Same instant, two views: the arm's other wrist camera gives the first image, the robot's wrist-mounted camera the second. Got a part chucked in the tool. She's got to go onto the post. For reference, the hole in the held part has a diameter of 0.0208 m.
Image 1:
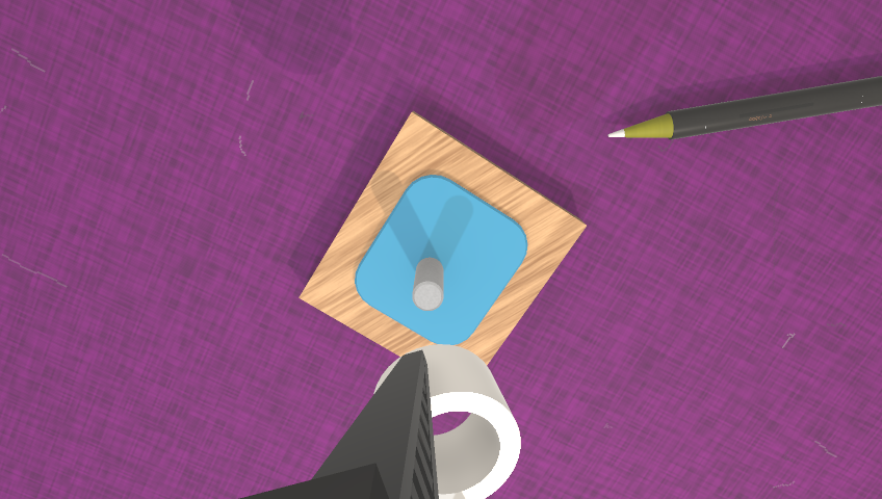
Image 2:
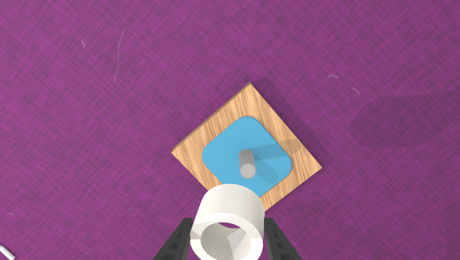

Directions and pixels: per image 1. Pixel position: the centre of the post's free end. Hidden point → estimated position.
(427, 297)
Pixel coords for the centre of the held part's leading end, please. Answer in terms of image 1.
(434, 399)
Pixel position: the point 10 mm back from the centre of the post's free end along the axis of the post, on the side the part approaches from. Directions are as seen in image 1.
(427, 308)
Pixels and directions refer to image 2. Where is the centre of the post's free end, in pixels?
(248, 171)
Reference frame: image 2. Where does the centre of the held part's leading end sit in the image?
(232, 210)
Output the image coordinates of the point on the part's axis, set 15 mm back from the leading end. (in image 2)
(227, 233)
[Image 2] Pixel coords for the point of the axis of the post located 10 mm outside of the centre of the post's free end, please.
(249, 178)
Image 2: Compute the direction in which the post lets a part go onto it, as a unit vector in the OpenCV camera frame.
[0.00, -0.26, 0.97]
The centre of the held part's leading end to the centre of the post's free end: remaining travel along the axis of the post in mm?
47 mm
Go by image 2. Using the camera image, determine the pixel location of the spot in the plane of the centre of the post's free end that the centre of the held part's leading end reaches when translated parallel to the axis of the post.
(231, 171)
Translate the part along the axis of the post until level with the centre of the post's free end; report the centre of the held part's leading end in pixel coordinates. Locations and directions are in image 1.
(436, 325)
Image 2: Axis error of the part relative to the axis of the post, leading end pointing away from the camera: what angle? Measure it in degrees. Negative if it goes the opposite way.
-8.6
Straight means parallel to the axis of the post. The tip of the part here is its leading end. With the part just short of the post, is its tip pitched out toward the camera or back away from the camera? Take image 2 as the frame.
Out toward the camera
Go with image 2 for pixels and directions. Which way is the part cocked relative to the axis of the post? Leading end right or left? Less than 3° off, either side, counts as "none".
Right
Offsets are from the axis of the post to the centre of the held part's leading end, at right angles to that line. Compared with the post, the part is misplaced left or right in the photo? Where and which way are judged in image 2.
Left
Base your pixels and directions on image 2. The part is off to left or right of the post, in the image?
Left
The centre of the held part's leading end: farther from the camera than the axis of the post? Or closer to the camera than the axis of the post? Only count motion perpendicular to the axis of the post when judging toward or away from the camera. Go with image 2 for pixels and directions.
Closer
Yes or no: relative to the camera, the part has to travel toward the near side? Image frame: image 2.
No
